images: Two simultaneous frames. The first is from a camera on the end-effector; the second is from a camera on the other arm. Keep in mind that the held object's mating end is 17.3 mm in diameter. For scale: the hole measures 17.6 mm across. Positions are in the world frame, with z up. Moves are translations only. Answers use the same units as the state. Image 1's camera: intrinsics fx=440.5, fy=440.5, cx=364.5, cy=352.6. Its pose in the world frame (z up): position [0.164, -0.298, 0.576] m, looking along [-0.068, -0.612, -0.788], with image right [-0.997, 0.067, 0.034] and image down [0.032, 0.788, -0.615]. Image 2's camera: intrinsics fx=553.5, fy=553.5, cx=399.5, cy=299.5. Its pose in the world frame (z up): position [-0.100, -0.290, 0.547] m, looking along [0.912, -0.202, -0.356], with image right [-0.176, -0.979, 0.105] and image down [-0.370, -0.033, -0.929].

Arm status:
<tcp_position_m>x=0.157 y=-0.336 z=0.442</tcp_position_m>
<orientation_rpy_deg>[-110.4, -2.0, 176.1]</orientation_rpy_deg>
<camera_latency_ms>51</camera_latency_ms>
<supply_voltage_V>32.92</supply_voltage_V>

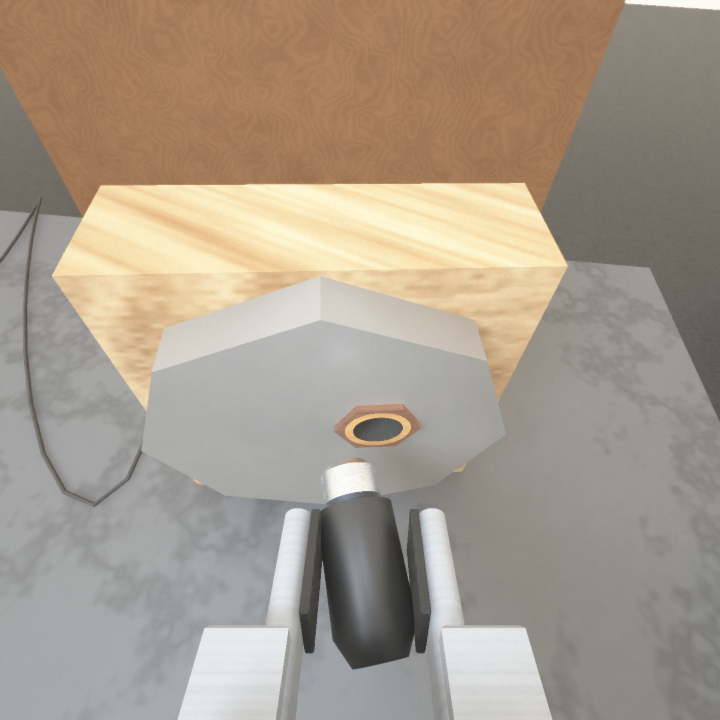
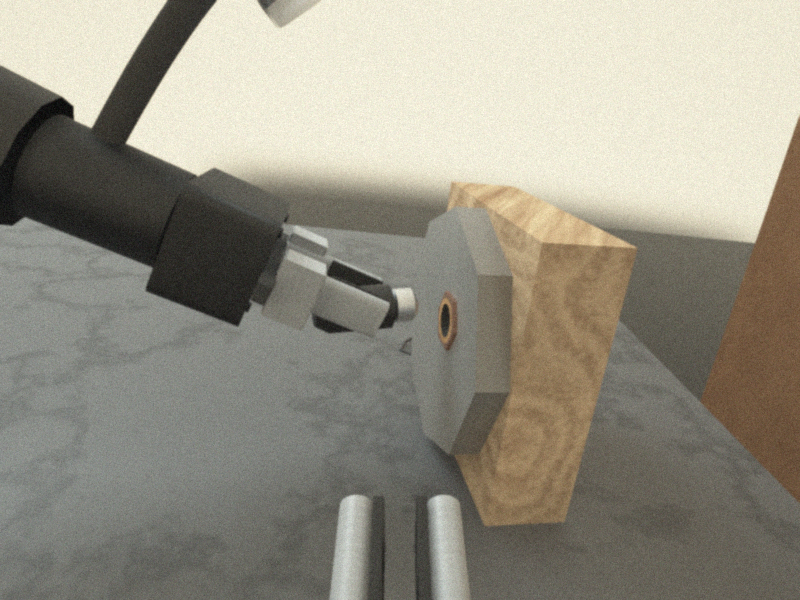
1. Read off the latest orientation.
[-110.4, -2.0, 176.1]

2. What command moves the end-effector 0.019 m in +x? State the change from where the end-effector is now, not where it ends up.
x=0.019 y=0.000 z=0.000
